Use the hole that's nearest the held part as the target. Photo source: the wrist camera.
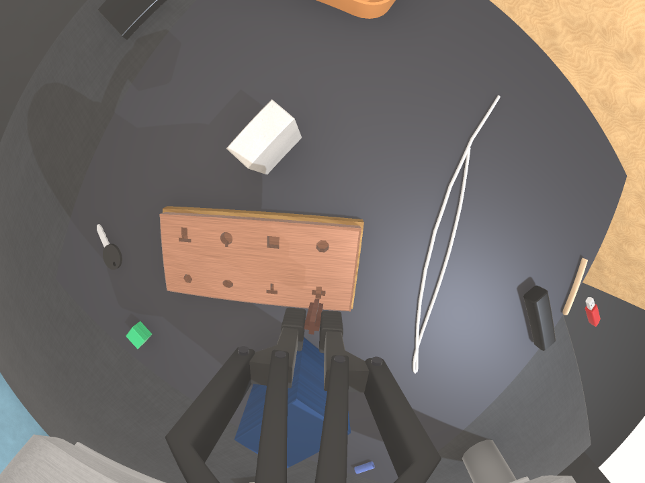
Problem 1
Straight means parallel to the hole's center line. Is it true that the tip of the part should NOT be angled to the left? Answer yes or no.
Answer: no
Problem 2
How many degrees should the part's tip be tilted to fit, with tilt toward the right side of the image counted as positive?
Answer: -4°
